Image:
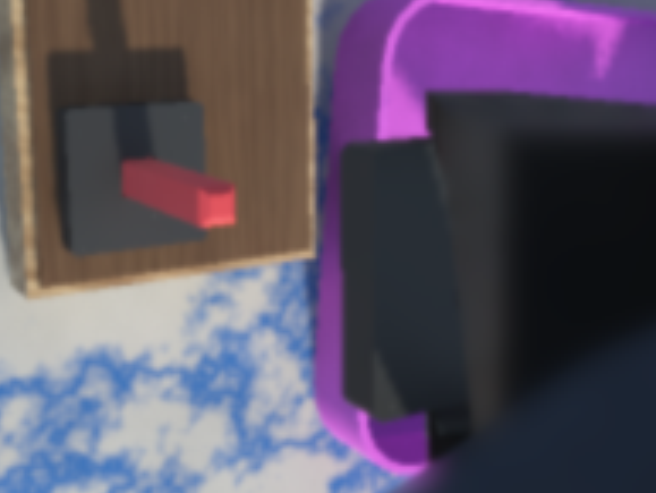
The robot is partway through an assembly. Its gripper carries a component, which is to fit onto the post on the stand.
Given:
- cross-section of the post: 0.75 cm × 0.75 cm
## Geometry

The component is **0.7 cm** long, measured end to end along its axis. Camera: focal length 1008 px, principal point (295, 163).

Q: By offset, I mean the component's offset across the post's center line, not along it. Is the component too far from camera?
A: No
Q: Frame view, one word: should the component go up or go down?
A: down
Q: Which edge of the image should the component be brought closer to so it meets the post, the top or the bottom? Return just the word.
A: bottom
